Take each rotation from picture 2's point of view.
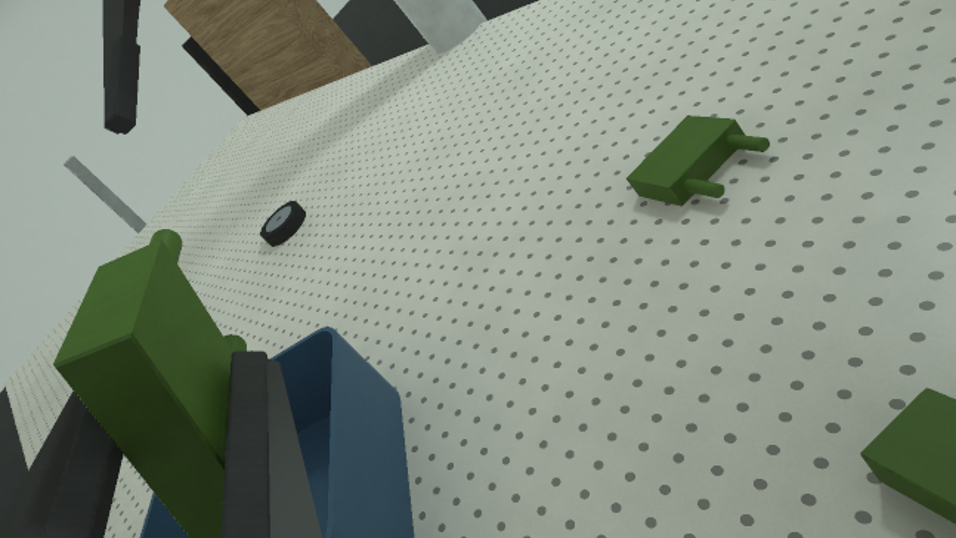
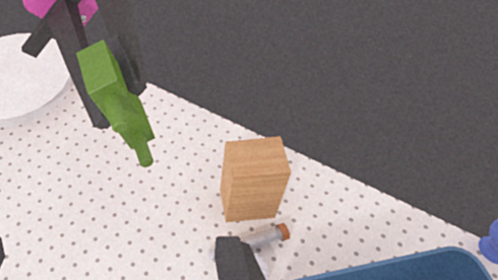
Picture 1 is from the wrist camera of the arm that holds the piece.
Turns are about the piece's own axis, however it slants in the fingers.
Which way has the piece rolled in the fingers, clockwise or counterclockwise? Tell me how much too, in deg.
Clockwise, 26°
